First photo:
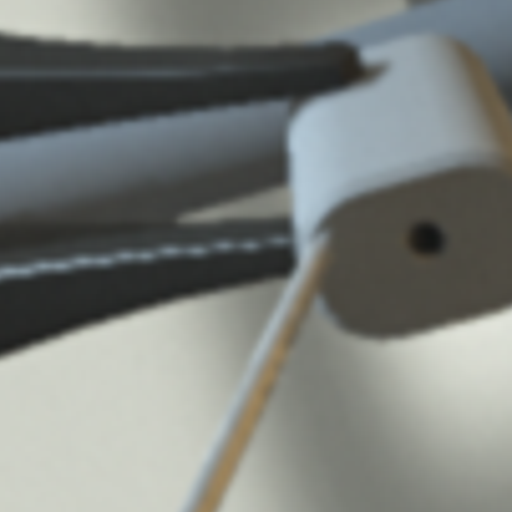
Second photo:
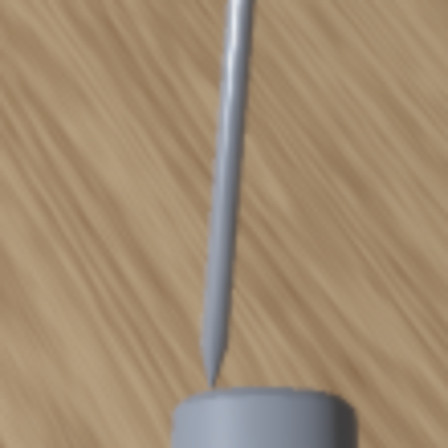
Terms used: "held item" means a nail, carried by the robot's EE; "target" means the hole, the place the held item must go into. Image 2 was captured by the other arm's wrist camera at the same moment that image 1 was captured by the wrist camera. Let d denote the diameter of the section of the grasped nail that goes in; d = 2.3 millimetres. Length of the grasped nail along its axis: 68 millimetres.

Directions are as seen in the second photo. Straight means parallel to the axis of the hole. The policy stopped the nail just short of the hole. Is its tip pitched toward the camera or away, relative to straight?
Its tip is pitched away from the camera.
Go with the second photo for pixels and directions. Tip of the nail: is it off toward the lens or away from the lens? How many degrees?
Away from the lens, 18°
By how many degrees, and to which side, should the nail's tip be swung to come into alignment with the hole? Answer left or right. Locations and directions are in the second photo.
5 degrees, right
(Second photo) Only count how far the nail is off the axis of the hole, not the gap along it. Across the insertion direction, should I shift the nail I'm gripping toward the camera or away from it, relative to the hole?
I should shift it away from the camera.
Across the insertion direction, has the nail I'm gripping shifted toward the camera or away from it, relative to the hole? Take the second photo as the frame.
It has shifted toward the camera.
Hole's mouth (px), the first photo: [425, 241]
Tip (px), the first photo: [331, 229]
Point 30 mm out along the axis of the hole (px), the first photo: [472, 421]
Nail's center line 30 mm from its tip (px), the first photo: [224, 456]
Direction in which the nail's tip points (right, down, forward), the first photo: [0.40, -0.42, 0.81]
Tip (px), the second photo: [211, 388]
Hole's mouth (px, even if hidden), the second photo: [251, 413]
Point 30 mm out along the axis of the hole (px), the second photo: [249, 88]
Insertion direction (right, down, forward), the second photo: [-0.01, 0.95, -0.30]
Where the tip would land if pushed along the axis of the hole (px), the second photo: [211, 395]
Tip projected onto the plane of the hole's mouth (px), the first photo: [331, 227]
